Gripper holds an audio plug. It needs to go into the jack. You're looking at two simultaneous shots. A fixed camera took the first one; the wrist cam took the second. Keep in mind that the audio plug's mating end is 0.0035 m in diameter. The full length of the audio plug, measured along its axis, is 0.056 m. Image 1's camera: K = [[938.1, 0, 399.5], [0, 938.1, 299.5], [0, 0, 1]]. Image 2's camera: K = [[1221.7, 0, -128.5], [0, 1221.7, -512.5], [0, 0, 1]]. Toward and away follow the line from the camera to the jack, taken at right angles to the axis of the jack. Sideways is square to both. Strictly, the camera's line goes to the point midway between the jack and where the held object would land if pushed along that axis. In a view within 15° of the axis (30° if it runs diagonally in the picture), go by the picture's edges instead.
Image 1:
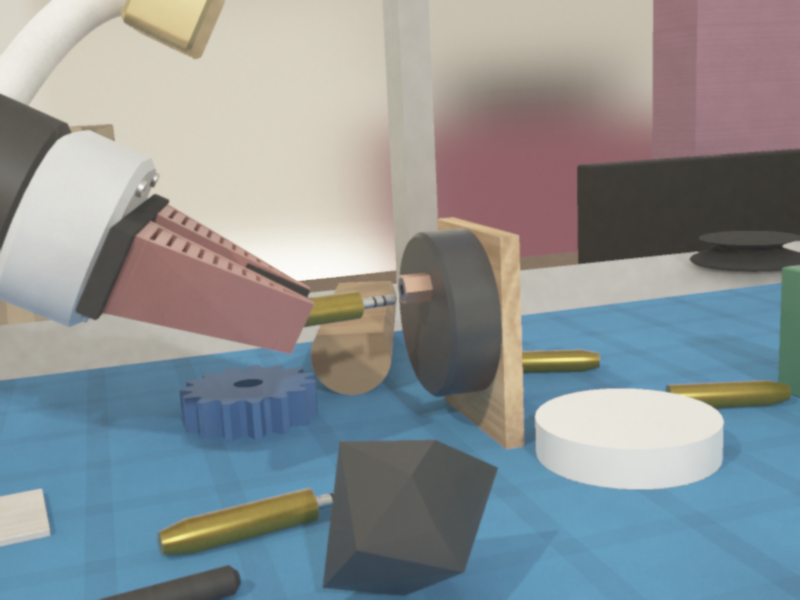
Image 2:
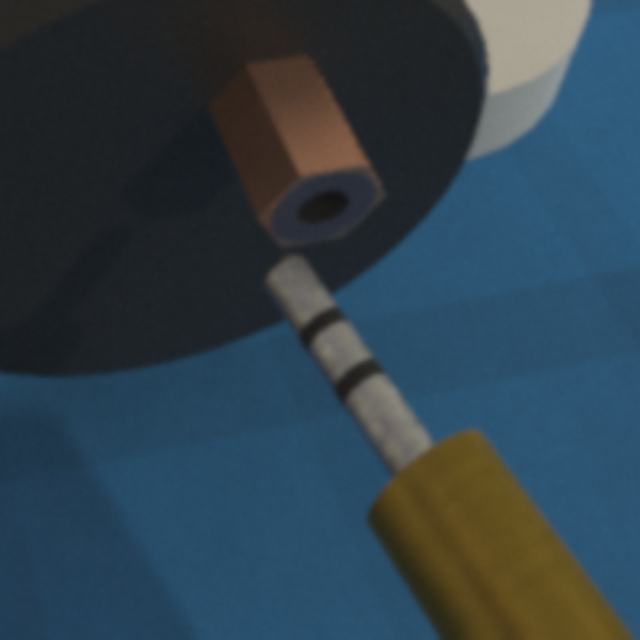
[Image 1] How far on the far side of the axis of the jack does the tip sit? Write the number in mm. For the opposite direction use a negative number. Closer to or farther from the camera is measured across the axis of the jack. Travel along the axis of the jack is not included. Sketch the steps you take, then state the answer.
Image 1: tip at (394, 299), jack at (402, 289)
Image 2: tip at (279, 266), jack at (322, 206)
Let g be the gap along the axis, d the offset away from image 1's camera, and s the offset downward in image 1
s ≈ 2.8 mm
In image 1 it looks 2.7 mm out along the axis: 0.96 g + 0.29 d = 2.7
In image 2 it looks -4.7 mm across the axis (right is positive): -0.97 d - 0.23 s = -4.7
Solving: g = 1.5 mm, d = 4.2 mm
Final answer: 4.2

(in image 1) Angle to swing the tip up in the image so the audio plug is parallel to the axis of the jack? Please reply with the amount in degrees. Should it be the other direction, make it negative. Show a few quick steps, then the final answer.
Tip at (394, 299)
30 mm back along its center line: (312, 311)
If it were straight, that would be at (305, 309)
The difference has a component of 2.8 px down in the image
At about 3.15 px/mm, that's 2.8 / 3.15 = 0.9 mm
Its back end leans asin(0.9 / 30) = 2° that way, so its tip points up in the image
Final answer: -2

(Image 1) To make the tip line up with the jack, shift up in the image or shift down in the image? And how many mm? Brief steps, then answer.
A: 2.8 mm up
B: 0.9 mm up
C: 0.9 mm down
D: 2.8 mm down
Tip at (394, 299), jack at (402, 289)
Gap along the axis ≈ 1.6 mm
Pushed straight in, it lands at (399, 298)
Its miss has a component of 8.6 px down in the image
Scale that way ≈ 3.04 px/mm
Offset = 8.6 / 3.04 = 2.8 mm
Final answer: A

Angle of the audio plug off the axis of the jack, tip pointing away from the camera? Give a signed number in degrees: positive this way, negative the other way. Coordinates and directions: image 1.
12

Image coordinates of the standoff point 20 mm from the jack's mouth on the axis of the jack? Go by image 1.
(342, 296)

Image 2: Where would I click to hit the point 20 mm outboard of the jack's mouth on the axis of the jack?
(491, 545)

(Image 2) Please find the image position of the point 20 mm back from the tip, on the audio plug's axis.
(502, 592)

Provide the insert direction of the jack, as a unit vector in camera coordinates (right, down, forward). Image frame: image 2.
[-0.17, -0.47, 0.87]

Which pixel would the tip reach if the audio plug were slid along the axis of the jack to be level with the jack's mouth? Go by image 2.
(269, 244)
